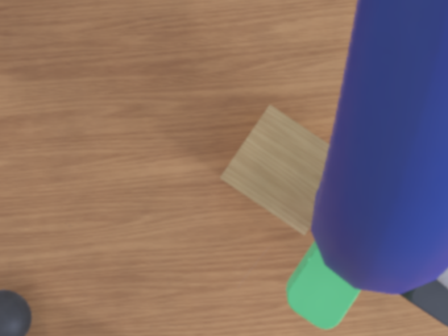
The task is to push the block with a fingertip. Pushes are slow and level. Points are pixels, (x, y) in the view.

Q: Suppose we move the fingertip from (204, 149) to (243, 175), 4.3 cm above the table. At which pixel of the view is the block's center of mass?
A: (286, 170)

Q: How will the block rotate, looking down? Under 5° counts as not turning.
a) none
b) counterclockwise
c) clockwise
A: b
